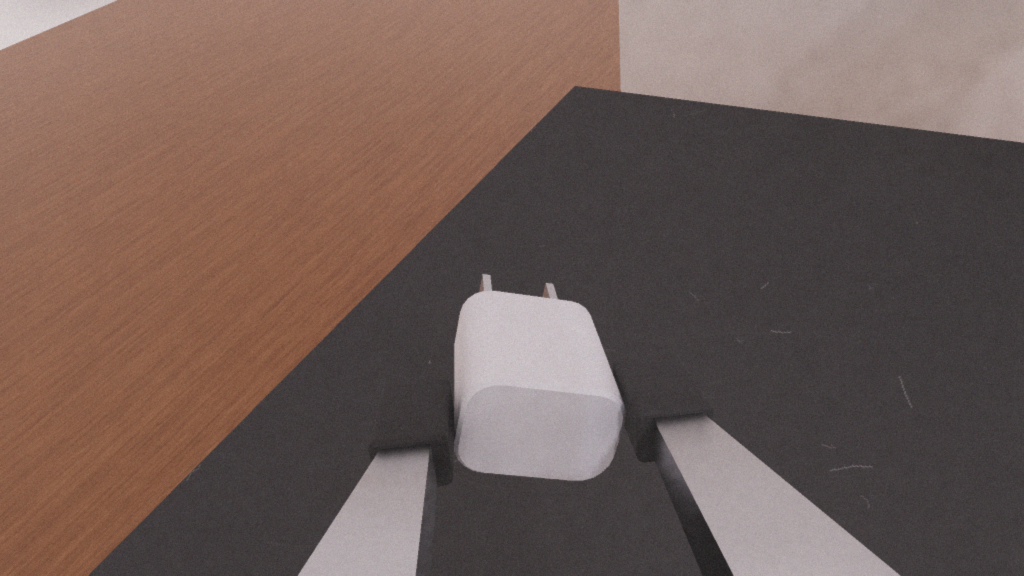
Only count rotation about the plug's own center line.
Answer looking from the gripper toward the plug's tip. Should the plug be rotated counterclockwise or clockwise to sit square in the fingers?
Counterclockwise
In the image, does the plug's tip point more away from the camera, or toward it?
Away
